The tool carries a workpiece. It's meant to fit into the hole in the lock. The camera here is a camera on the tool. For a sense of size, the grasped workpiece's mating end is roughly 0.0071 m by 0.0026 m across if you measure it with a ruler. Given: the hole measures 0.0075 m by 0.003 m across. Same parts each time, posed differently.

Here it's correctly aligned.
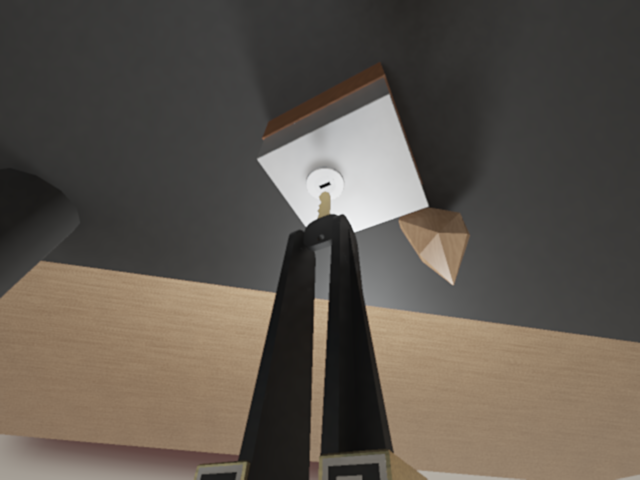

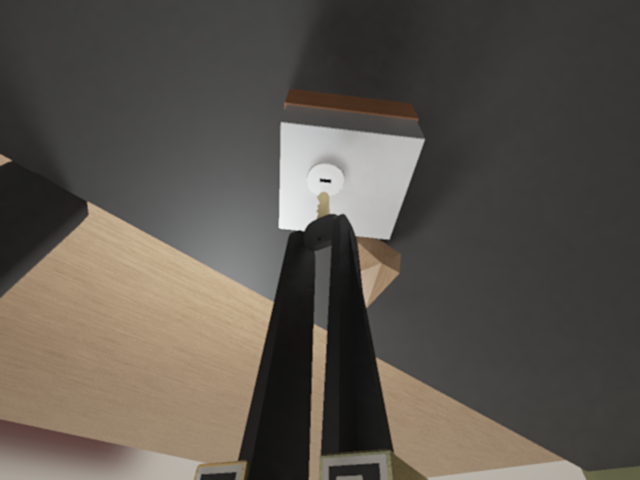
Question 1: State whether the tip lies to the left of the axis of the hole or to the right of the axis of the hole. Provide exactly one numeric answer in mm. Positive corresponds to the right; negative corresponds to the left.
-1.2

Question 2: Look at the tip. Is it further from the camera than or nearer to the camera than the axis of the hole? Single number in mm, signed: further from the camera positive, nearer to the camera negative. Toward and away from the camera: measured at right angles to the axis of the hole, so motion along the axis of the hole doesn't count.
+1.4

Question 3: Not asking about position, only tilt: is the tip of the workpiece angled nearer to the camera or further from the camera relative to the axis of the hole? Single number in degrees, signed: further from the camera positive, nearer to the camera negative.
0

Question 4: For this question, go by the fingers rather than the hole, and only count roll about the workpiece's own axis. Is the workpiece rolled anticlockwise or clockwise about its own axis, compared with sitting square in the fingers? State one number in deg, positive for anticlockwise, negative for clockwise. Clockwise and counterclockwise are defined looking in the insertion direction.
0

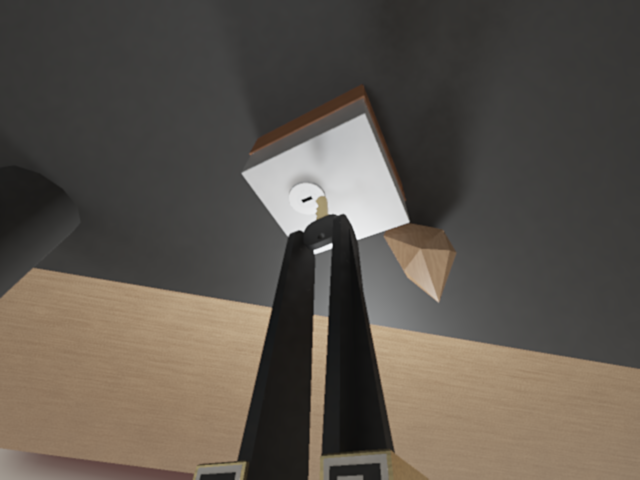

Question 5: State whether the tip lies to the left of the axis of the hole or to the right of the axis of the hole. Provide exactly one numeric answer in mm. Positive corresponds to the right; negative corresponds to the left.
+8.2

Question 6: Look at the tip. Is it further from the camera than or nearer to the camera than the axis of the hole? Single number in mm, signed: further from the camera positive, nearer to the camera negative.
-7.0

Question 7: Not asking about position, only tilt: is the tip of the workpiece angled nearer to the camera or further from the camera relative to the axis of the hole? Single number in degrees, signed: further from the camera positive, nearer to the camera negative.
+3

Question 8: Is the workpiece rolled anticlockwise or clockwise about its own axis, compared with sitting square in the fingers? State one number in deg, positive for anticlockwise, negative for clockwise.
0

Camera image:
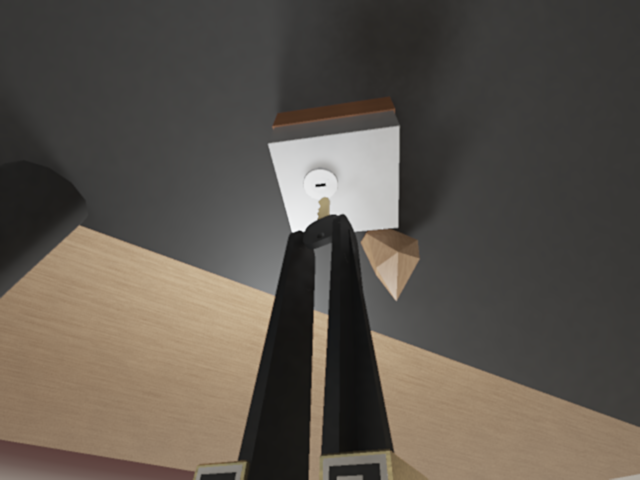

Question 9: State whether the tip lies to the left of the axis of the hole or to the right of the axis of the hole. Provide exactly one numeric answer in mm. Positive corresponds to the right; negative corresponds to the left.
+2.5

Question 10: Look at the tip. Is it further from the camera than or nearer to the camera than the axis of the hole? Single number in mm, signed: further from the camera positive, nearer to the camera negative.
-5.8

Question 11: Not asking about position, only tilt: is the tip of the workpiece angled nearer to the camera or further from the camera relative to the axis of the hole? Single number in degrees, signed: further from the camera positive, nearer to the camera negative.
+5

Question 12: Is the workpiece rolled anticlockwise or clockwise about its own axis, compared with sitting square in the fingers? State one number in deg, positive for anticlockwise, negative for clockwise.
0

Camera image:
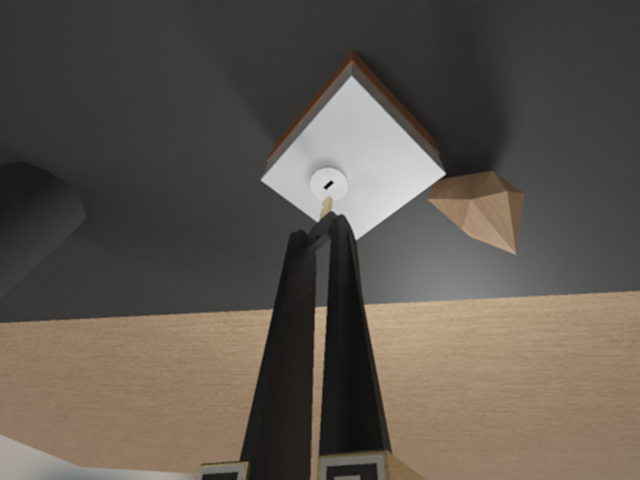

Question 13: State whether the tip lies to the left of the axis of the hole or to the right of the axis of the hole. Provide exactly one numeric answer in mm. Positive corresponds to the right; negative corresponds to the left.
+0.5

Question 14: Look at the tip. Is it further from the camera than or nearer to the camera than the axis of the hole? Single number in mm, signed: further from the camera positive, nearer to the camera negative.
+4.0

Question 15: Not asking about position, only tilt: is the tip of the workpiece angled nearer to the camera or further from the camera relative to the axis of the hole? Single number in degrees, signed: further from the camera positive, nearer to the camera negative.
+5

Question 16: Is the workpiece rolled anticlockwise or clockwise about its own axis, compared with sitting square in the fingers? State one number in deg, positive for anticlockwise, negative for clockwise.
+22

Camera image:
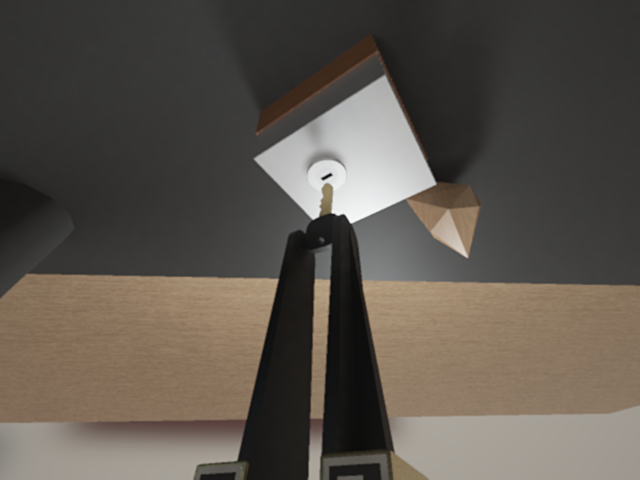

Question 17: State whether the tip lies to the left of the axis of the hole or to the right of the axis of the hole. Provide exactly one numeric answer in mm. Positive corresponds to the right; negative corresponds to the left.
0.0

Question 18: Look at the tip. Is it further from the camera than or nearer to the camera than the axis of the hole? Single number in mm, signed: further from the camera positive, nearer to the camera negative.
-0.2

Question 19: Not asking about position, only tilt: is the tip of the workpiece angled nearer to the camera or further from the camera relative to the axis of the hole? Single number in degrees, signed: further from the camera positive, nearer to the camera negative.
-7

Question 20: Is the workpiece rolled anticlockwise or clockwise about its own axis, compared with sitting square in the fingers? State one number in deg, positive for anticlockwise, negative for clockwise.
+6

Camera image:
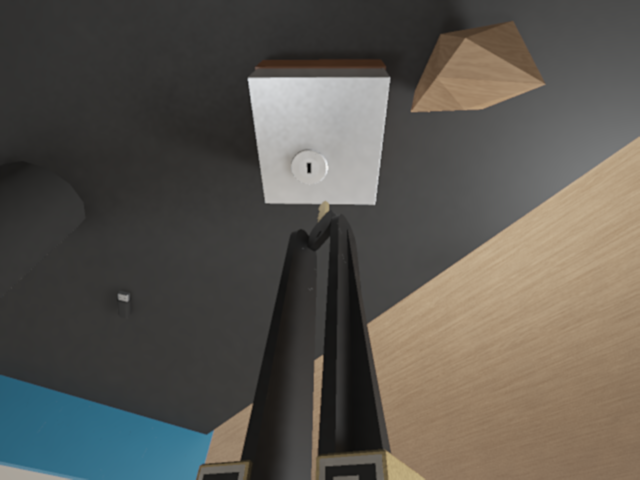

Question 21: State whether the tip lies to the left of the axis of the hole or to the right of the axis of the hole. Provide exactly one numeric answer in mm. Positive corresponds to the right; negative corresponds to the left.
+11.2

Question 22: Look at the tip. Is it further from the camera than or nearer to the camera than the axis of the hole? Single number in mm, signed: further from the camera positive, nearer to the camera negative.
+10.8

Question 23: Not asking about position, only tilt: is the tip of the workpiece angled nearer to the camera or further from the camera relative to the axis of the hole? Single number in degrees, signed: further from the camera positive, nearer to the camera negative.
+8

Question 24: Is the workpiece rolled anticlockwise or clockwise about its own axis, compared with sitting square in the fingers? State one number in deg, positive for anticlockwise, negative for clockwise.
+27

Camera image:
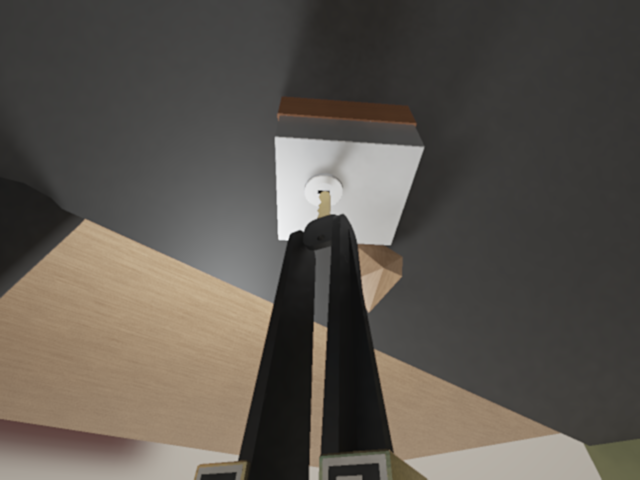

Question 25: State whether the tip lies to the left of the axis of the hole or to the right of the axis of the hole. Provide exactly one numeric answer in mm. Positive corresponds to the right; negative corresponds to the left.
+0.6

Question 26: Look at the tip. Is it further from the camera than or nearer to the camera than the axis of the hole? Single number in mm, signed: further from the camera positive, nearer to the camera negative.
-1.5

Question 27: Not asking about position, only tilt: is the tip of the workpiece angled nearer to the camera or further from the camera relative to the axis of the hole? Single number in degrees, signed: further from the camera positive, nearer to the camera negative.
+2

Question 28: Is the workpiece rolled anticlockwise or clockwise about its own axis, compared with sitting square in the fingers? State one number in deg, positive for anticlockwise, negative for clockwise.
-4
